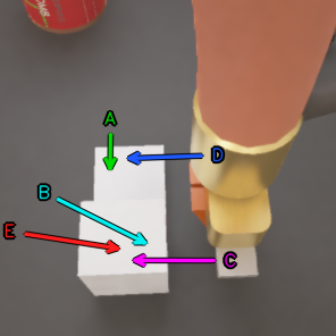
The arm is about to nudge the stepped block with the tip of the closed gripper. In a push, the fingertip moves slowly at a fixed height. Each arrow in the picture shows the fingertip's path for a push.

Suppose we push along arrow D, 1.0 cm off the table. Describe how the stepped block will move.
It slides, and turns counterclockwise by about 25° (seen from above).
